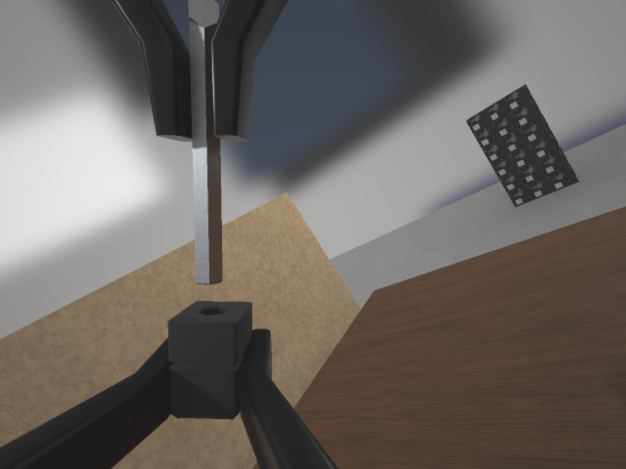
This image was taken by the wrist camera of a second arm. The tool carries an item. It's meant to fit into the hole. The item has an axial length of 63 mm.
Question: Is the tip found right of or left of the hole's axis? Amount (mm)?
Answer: left, 1 mm

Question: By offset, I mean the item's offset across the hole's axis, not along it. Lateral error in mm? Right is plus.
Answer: -1 mm

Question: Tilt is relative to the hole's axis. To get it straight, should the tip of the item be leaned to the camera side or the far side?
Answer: Lean it 3° to the camera side.

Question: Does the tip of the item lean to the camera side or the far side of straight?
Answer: It leans to the far side, by 3°.

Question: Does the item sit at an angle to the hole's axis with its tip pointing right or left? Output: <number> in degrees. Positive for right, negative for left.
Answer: 0

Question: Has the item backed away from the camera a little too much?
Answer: No

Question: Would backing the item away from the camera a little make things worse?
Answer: No

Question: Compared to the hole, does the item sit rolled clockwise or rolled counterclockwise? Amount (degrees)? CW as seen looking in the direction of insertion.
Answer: counterclockwise, 20 deg

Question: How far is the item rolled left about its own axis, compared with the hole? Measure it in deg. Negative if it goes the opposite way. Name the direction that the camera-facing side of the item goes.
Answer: -20
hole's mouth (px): (214, 310)
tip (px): (209, 281)
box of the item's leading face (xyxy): [197, 278, 220, 284]
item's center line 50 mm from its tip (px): (204, 63)
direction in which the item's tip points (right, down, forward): [-0.02, 0.99, 0.11]
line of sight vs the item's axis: 76 deg

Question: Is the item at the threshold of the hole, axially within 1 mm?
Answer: no
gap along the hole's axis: 8 mm
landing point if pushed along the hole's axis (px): (209, 313)
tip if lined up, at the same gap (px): (213, 279)
